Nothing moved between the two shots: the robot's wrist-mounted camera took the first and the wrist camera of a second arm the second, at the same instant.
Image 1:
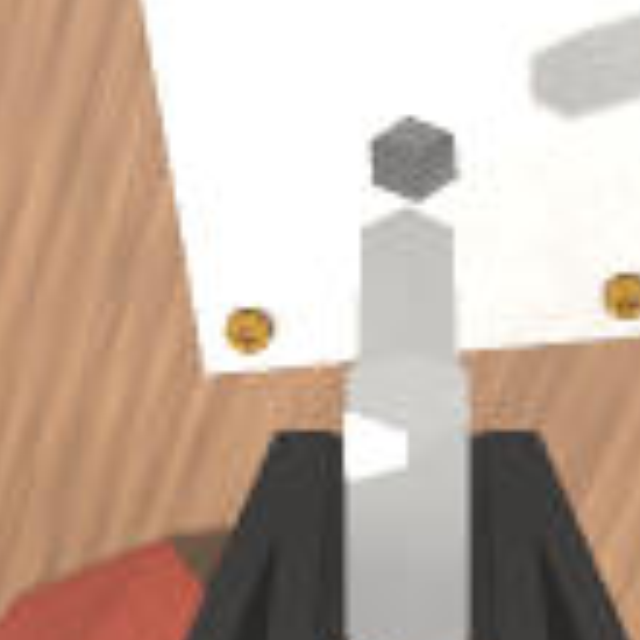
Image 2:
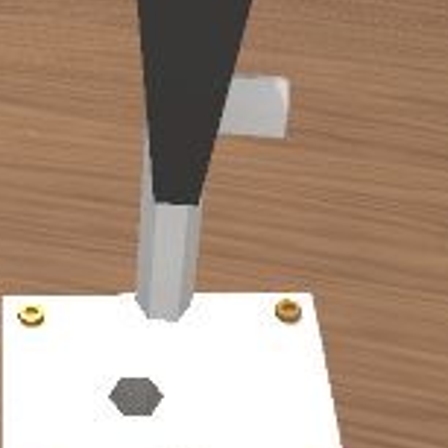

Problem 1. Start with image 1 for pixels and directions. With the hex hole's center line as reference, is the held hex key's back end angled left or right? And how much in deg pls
0°
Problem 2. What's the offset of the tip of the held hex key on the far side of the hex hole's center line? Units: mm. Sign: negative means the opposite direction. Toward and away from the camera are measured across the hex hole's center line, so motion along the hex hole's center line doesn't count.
-3.4
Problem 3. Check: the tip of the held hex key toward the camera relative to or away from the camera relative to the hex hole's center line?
toward
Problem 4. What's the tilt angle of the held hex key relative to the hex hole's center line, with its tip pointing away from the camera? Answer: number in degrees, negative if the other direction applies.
0
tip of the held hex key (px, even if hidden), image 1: [407, 247]
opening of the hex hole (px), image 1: [413, 159]
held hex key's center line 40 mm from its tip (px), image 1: [407, 553]
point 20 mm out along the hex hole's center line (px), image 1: [413, 265]
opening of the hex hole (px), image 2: [135, 396]
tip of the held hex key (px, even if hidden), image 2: [163, 305]
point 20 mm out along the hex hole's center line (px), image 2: [141, 317]
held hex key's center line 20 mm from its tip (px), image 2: [170, 215]
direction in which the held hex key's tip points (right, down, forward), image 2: [0.02, 0.61, 0.79]
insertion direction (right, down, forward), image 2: [0.01, 0.62, 0.79]
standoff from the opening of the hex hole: 22.6 mm
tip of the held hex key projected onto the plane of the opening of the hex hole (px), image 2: [155, 394]
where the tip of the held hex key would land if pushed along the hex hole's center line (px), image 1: [407, 129]
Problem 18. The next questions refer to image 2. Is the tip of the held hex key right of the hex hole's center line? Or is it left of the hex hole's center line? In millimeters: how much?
right, 3.4 mm
